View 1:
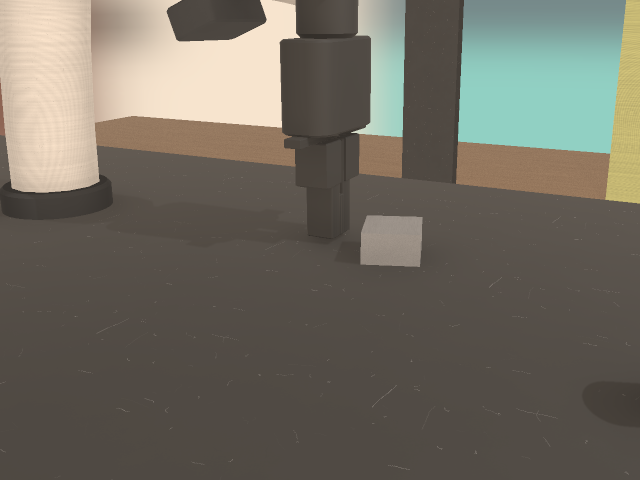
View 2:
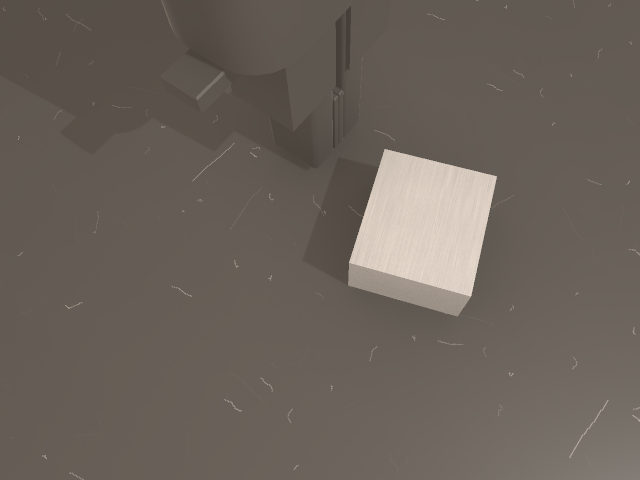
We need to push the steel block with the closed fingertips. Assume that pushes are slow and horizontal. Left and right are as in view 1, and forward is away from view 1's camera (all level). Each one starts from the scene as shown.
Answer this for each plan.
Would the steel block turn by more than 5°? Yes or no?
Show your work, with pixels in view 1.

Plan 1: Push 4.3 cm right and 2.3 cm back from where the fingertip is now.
Center of mass: [392, 240]
Path: [328, 232] to [391, 241]
Looking along the push, its line passes 1.5 cm left of the center of mass.
Pushing on the left turns it clockwise.
Answer: Yes

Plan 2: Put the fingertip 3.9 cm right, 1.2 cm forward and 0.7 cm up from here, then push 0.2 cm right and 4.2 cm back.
Center of mass: [392, 240]
Path: [382, 217] to [390, 234]
The line of the push goes through the center of mass.
That leaves almost no lever to turn it.
Answer: No
